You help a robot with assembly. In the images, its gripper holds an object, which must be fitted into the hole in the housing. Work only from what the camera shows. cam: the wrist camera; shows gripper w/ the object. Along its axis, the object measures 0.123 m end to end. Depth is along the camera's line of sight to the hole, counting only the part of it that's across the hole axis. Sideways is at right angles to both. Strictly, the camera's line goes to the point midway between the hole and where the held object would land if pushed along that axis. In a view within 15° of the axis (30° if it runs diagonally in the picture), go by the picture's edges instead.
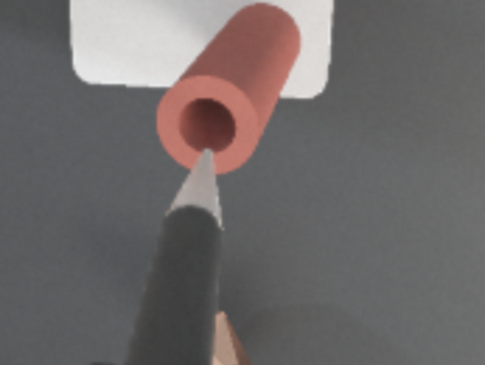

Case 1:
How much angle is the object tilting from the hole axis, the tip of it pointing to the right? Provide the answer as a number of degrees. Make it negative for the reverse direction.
-5
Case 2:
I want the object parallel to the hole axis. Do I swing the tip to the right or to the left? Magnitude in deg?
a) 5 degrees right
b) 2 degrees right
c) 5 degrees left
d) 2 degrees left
a
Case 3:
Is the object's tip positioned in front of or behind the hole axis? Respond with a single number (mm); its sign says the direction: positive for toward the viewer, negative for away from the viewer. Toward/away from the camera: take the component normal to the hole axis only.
-0.7
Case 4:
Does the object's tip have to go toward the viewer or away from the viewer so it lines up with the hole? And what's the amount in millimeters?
0.7 mm toward
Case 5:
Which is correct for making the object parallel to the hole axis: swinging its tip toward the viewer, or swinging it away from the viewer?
toward
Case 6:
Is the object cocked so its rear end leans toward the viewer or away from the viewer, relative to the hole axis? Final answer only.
toward
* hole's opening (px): (206, 126)
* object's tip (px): (207, 152)
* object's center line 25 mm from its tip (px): (200, 188)
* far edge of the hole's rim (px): (193, 149)
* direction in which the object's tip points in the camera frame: [-0.20, -0.41, 0.89]
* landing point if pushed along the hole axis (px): (217, 135)
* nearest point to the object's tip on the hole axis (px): (196, 143)
